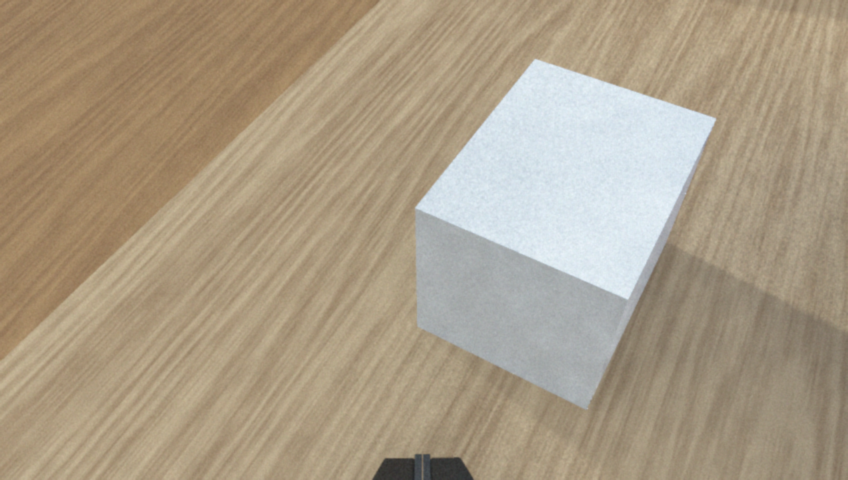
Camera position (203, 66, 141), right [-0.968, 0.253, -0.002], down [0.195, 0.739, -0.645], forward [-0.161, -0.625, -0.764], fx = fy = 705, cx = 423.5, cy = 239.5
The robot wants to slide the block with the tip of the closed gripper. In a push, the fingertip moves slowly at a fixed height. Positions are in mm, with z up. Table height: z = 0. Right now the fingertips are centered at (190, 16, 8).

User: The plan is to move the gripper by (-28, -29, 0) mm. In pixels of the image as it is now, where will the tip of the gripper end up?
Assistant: (512, 323)

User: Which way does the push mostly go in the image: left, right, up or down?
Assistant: up

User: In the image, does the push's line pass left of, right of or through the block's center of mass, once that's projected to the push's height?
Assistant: Through it

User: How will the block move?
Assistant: It slides along with almost no turn.

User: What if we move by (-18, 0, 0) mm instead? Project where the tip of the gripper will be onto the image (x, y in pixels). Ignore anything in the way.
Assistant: (512, 455)

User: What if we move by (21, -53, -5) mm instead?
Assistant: (280, 299)

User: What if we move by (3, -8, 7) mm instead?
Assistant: (399, 428)

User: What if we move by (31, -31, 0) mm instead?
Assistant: (243, 376)

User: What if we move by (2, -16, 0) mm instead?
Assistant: (395, 408)
